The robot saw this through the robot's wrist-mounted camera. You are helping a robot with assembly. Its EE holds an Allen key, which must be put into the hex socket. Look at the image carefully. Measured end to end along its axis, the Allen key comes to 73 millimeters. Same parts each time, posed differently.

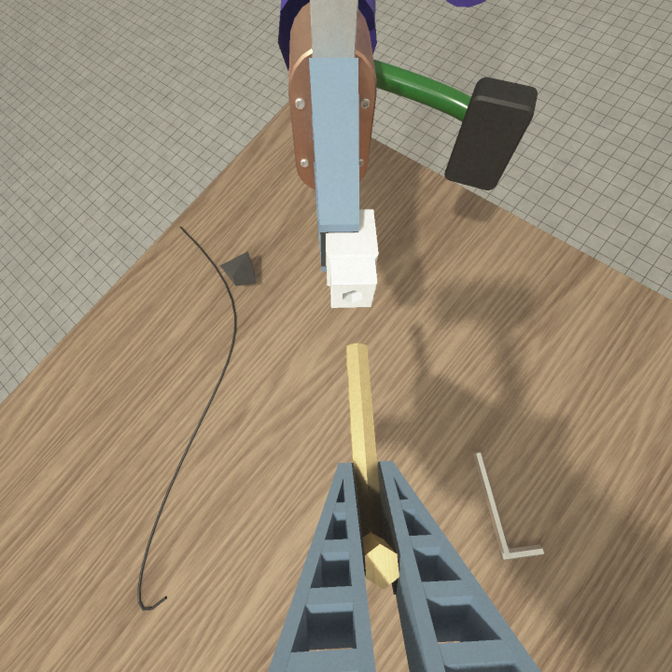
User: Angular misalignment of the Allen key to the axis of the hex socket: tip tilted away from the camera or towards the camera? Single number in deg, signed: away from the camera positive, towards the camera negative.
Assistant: 0
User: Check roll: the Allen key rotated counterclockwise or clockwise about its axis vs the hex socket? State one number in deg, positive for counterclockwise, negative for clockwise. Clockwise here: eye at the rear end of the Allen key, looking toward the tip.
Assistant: 0
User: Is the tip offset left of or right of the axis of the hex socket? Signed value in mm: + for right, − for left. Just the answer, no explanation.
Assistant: 0.0
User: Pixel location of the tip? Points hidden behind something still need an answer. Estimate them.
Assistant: (356, 346)
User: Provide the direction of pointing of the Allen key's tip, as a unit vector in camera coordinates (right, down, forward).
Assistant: [-0.04, -0.91, 0.40]
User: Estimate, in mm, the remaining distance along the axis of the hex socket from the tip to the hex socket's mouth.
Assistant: 23.1 mm

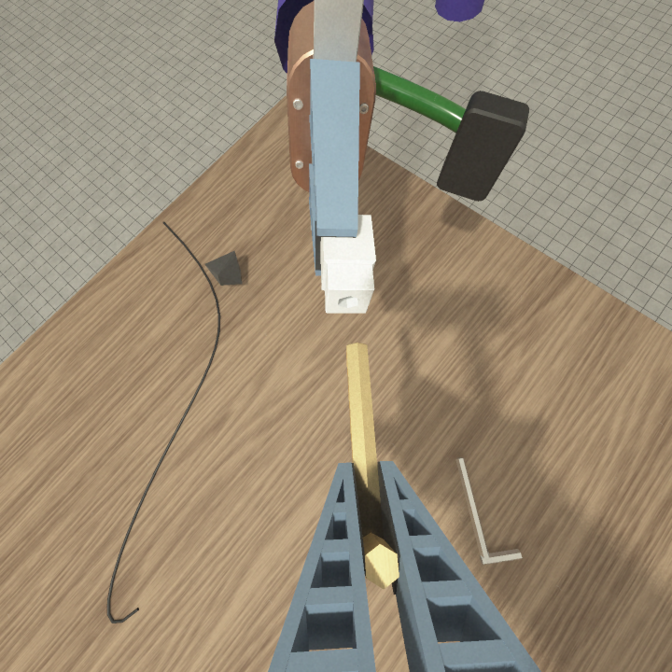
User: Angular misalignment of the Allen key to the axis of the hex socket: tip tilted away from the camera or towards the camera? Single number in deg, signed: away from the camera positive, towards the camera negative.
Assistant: 0
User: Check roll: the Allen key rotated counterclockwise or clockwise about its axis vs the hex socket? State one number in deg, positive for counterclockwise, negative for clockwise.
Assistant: +4
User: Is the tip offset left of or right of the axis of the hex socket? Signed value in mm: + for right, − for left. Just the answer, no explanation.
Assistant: +1.9
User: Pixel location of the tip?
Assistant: (356, 346)
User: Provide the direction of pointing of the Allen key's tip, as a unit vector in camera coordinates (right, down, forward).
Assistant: [-0.04, -0.91, 0.40]
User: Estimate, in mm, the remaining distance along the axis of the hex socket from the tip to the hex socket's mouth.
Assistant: 20.0 mm

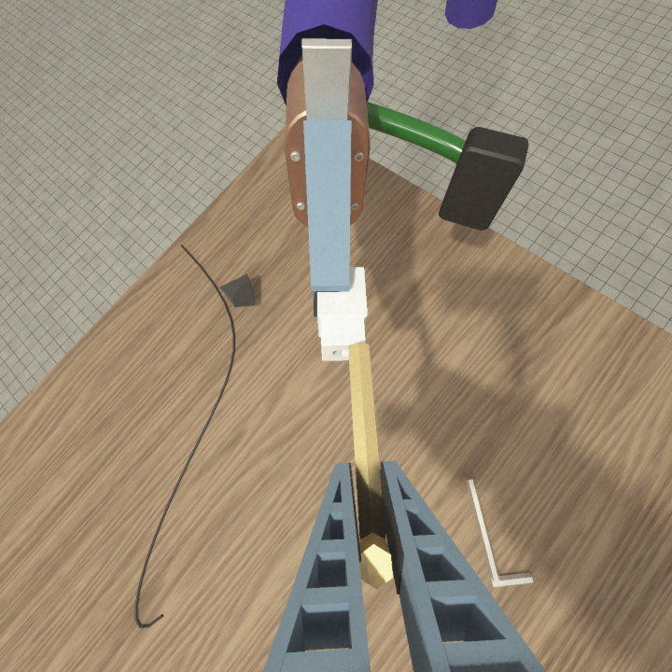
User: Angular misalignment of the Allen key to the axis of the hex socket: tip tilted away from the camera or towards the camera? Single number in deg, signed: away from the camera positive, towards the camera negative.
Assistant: 0
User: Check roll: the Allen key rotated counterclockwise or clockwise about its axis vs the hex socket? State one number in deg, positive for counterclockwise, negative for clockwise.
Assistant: +6
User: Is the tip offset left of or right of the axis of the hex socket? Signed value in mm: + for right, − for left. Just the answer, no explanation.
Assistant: +6.9
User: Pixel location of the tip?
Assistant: (358, 346)
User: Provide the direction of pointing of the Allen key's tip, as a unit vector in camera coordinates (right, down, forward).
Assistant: [-0.04, -0.91, 0.40]
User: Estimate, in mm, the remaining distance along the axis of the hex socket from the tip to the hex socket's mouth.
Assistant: 2.5 mm

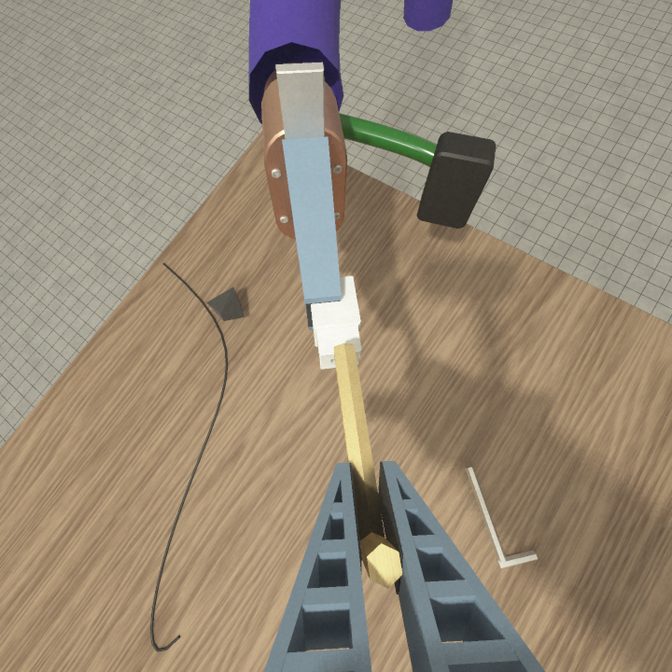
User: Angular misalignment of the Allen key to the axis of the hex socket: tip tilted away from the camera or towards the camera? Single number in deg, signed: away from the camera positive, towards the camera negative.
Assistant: 0
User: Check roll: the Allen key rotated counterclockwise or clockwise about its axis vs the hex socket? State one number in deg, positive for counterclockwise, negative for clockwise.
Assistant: 0
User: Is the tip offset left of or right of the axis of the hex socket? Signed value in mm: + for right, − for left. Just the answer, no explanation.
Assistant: +2.3
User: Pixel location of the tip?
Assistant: (343, 347)
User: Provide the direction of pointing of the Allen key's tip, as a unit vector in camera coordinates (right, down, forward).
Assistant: [-0.12, -0.91, 0.40]
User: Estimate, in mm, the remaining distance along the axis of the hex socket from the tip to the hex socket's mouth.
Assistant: 1.9 mm

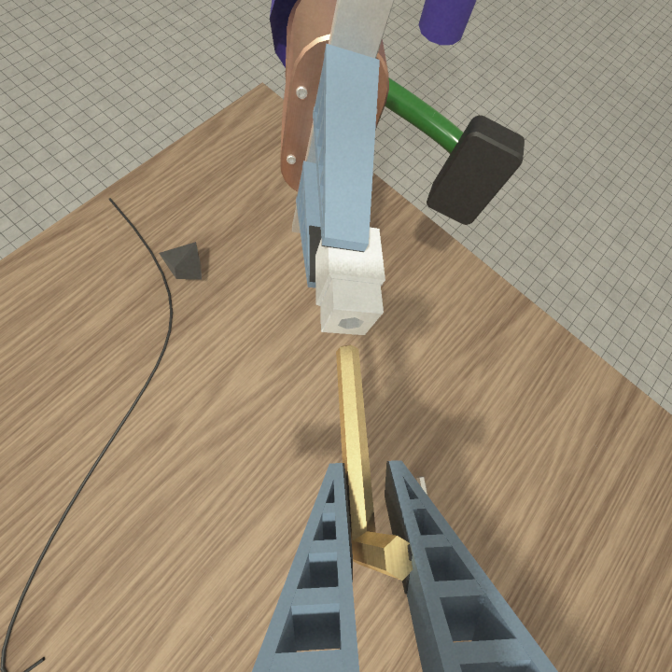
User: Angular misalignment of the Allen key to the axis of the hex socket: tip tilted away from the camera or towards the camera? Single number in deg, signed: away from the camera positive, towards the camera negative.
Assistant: +3
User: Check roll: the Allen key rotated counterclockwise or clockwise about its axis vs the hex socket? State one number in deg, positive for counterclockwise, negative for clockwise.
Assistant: -4
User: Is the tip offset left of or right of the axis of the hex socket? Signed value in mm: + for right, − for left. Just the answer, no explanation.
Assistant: -2.0
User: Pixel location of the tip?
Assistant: (347, 349)
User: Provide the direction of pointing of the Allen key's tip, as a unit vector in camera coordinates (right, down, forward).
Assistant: [-0.05, -0.89, 0.46]
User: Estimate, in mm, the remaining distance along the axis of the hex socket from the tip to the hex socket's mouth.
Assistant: 5.1 mm

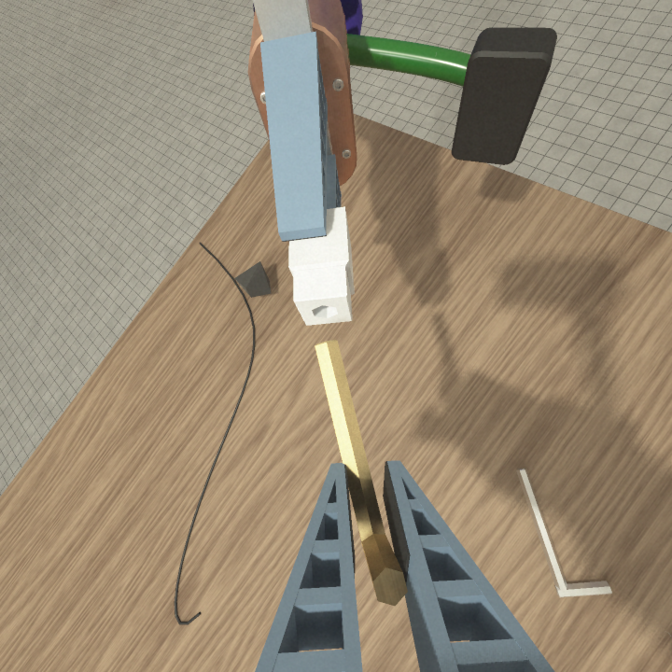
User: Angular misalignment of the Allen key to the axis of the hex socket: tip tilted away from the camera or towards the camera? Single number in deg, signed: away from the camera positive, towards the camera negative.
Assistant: -16
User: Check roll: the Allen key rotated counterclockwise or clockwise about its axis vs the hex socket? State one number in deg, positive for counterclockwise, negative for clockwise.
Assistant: -9
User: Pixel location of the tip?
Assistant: (325, 342)
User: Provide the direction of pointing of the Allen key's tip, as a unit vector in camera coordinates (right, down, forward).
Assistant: [-0.24, -0.96, 0.13]
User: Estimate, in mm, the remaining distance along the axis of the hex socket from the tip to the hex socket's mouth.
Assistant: 11.2 mm
